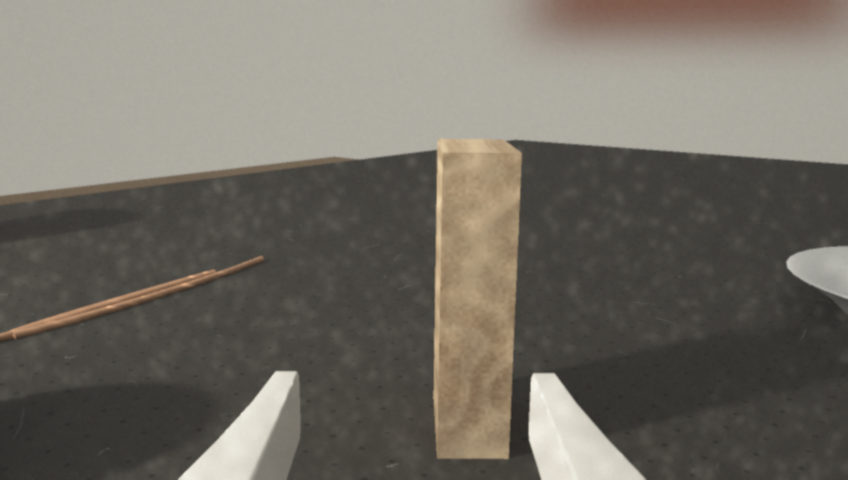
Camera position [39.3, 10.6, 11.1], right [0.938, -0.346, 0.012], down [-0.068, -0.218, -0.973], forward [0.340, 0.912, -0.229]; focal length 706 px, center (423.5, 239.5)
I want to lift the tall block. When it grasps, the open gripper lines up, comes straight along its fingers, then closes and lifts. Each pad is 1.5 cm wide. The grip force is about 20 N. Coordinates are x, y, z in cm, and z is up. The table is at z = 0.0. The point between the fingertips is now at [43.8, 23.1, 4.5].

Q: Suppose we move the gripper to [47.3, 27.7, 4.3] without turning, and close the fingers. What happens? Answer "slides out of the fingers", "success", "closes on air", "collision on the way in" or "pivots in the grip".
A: closes on air
